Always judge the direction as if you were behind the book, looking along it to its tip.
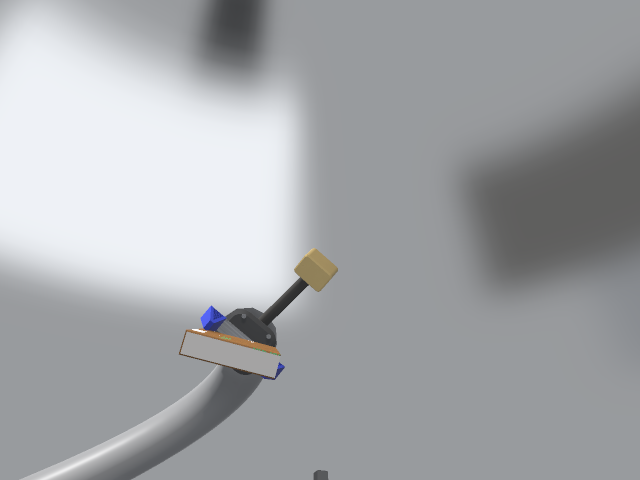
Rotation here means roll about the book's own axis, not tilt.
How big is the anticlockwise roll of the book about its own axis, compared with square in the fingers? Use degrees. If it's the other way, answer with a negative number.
-24
